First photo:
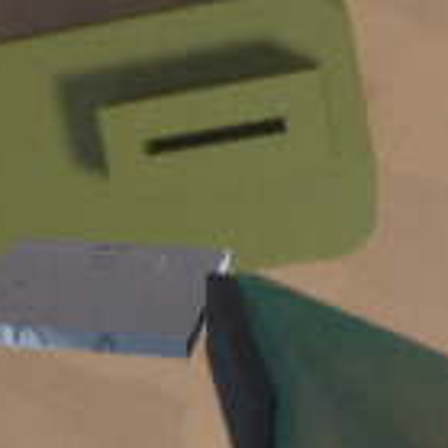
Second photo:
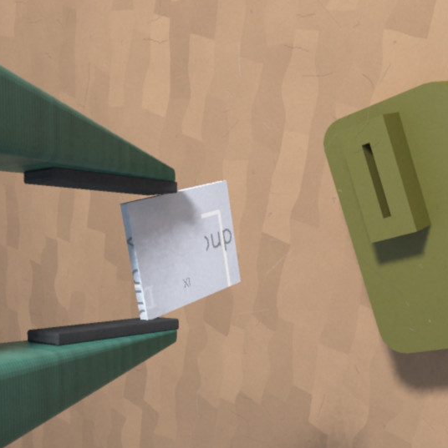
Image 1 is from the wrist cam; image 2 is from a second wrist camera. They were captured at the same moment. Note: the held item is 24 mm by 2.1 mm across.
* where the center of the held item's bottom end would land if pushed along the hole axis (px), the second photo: [377, 183]
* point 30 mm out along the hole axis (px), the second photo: [330, 195]
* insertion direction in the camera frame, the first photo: [0.22, -0.18, 0.96]
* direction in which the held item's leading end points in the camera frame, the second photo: [0.63, -0.26, 0.73]
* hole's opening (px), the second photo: [376, 180]
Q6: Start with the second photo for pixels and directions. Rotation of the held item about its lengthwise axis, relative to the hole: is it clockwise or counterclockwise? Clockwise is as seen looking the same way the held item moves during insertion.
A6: clockwise
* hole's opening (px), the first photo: [213, 136]
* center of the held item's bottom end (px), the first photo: [123, 251]
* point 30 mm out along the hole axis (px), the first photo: [189, 169]
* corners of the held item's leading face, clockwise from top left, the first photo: [21, 237], [228, 248], [228, 266], [21, 254]
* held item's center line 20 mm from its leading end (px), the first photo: [86, 301]
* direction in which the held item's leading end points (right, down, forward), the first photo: [0.22, -0.19, 0.96]
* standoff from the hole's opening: 78.7 mm
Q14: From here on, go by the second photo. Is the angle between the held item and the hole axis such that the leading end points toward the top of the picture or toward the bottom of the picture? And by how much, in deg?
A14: 0°
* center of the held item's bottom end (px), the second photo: [230, 231]
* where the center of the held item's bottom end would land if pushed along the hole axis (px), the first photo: [207, 137]
